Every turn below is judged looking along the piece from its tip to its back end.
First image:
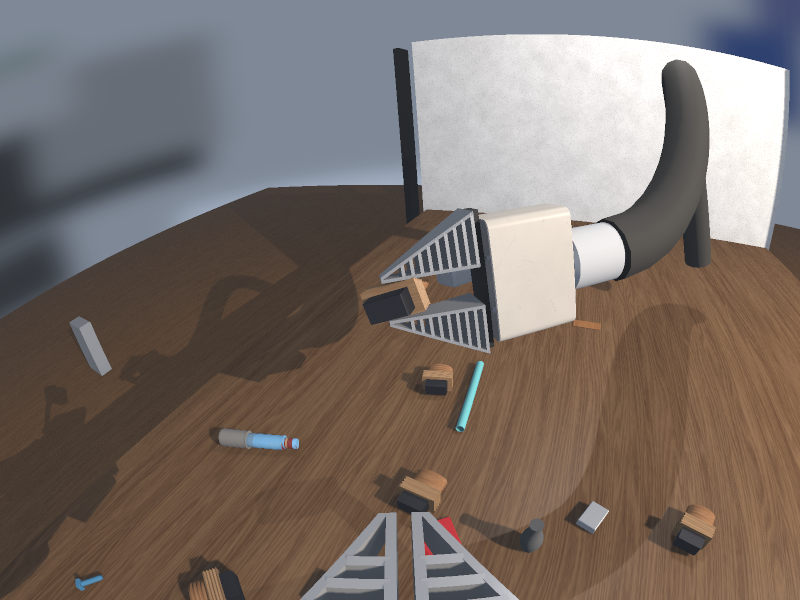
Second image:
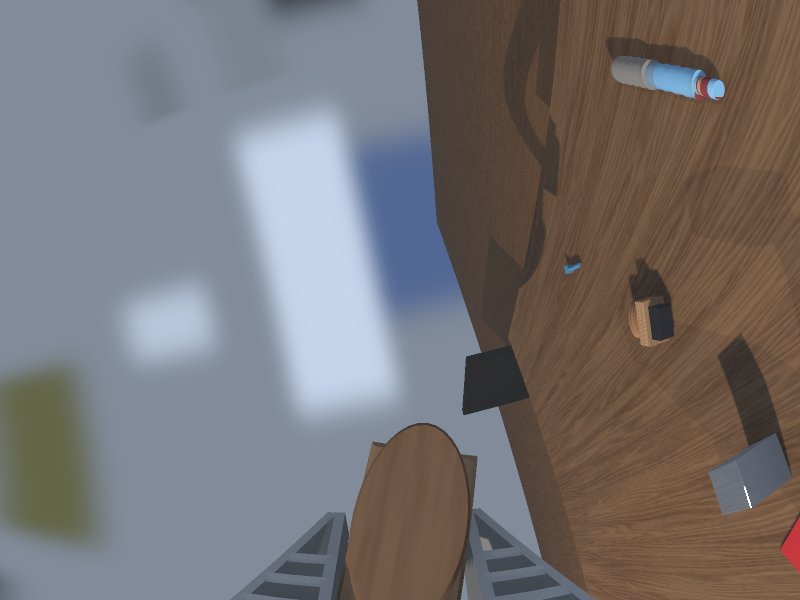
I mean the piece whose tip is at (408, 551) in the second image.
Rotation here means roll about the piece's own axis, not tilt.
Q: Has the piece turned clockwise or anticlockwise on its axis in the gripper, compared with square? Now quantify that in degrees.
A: anticlockwise, 11°

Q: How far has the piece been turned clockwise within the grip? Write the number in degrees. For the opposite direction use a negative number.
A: -11

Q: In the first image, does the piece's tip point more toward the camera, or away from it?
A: toward
